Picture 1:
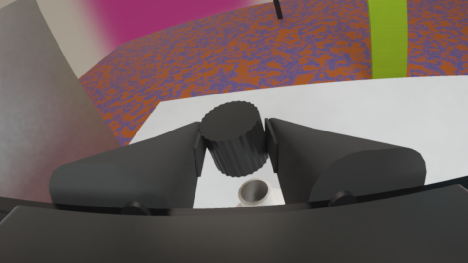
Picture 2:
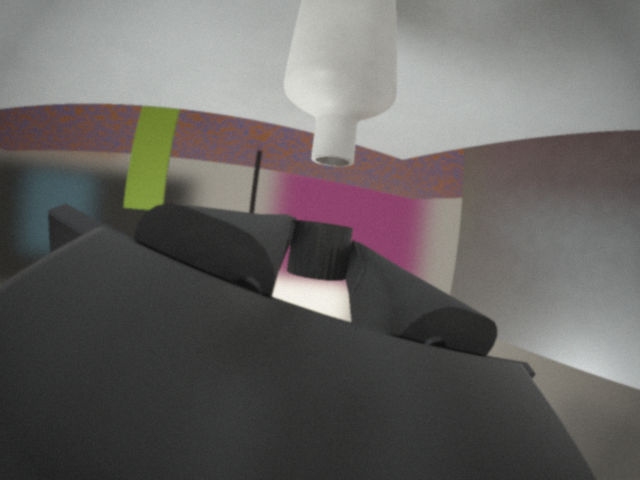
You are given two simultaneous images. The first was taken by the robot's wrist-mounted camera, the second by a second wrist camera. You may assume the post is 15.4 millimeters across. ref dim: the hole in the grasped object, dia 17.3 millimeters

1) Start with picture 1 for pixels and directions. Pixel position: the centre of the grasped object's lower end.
[242, 155]

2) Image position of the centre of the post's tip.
[254, 190]

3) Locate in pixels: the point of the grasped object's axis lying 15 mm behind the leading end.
[231, 126]

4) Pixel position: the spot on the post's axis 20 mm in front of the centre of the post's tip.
[241, 160]

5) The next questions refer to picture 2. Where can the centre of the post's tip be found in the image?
[332, 161]

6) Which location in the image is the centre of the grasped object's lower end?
[323, 224]

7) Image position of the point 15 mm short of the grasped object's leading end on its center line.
[317, 265]

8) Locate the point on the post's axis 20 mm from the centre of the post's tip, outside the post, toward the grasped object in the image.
[326, 215]

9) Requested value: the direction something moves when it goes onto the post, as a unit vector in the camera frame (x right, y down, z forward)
[0.11, -0.99, -0.05]

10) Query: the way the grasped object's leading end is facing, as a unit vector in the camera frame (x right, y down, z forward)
[0.13, -0.99, -0.02]

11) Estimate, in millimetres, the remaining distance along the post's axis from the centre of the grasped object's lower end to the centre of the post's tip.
23.0 mm

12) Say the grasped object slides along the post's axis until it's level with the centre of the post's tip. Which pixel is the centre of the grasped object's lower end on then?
[330, 160]

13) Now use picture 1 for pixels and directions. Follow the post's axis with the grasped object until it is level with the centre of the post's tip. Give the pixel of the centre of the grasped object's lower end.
[256, 191]

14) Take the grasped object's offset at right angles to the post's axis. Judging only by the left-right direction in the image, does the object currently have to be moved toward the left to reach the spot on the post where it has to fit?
Yes

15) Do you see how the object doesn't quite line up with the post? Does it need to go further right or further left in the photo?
It needs to go further left.

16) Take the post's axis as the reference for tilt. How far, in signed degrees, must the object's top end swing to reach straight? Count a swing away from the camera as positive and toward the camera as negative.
+2°

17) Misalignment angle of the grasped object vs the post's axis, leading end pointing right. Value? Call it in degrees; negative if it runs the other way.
-1

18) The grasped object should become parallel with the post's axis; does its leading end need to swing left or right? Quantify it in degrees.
right, 1 deg

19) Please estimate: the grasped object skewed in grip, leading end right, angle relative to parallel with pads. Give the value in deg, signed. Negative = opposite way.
13

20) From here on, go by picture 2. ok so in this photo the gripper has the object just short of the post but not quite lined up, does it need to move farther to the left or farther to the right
farther to the right
